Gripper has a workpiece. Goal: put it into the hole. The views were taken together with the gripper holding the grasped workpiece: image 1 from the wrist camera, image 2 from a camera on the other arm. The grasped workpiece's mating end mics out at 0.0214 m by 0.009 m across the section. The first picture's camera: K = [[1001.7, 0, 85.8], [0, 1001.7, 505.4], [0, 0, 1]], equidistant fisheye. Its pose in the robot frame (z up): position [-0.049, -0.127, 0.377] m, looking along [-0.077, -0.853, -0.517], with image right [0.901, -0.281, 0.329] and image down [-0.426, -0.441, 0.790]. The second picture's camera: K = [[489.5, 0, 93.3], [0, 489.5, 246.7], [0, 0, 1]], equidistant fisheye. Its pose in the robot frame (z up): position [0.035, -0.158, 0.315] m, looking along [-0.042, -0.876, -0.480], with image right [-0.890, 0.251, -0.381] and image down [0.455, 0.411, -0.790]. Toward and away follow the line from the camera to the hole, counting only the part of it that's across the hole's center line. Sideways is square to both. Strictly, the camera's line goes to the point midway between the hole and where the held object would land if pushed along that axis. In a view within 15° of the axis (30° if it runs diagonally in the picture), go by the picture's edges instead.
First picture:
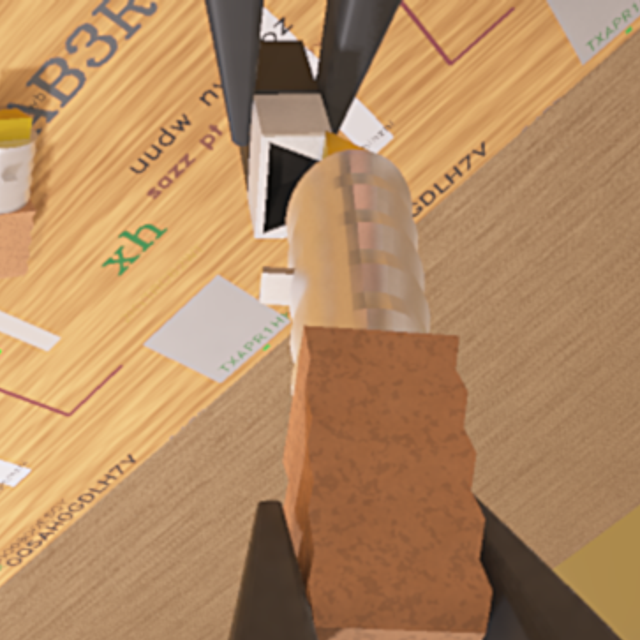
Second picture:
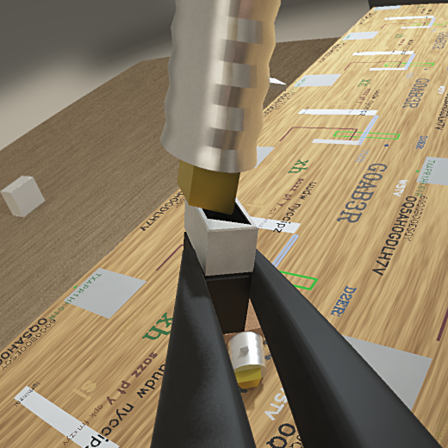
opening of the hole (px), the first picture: (292, 189)
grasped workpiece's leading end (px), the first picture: (344, 177)
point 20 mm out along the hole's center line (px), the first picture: (308, 264)
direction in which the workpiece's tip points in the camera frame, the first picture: [0.10, -0.85, 0.51]
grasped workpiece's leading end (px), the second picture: (200, 195)
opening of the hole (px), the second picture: (219, 205)
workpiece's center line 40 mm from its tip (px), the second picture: (223, 20)
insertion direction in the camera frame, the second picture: [0.06, 0.86, 0.50]
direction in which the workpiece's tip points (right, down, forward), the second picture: [-0.05, 0.87, 0.49]
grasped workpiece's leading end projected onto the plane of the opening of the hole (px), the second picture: (199, 223)
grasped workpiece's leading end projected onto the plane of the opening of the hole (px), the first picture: (336, 150)
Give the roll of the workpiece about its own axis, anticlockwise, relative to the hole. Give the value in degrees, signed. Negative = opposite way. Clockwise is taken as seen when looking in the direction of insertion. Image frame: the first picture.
0.0
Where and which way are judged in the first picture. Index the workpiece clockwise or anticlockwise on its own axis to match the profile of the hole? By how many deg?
0.0°
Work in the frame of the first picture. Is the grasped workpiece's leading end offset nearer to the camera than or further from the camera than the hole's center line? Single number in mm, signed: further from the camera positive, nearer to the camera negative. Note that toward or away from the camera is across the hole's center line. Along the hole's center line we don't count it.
-6.7
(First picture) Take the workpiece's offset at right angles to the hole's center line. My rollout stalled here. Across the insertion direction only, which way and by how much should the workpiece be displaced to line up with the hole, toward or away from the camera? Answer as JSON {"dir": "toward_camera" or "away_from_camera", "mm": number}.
{"dir": "away_from_camera", "mm": 6.7}
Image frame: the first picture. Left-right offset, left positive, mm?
-9.8 mm
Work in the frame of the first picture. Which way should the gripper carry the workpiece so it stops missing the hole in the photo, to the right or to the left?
It should carry it to the left.
